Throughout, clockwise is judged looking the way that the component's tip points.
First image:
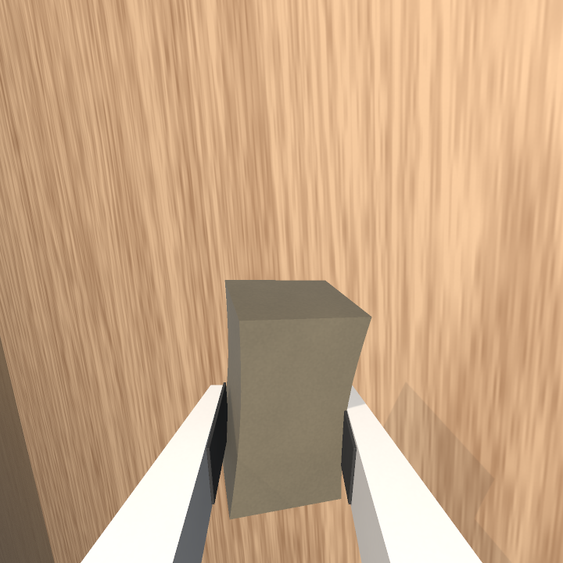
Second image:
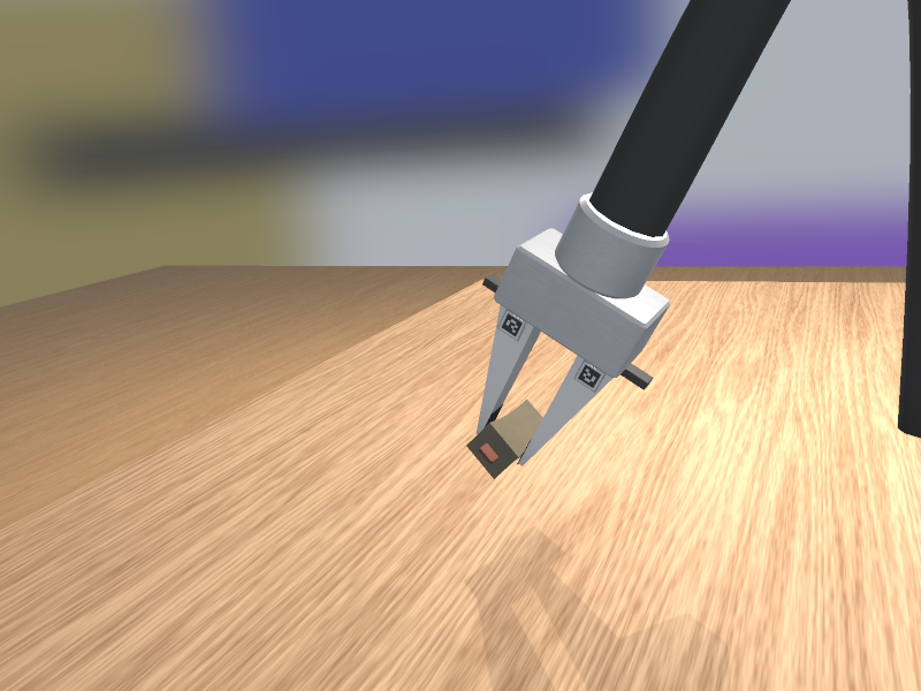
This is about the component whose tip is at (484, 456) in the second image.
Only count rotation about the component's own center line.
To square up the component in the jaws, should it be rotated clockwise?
yes

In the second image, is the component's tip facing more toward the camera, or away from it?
toward

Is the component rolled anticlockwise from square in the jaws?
yes

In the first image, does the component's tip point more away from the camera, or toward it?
away
